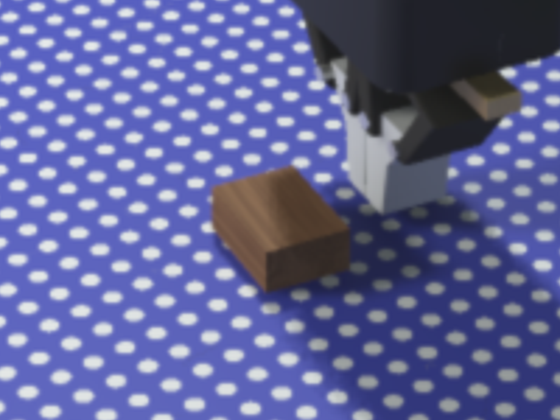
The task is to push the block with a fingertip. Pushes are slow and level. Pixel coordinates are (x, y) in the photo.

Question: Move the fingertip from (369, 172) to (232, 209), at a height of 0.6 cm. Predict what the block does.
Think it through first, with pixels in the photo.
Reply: In the photo, it goes mostly left.
The center of mass is at (279, 227).
The push's line passes above the center of mass.
Pushing left, above the center of mass, turns it counterclockwise.
Answer: It slides, and turns counterclockwise by about 50° (seen from above).
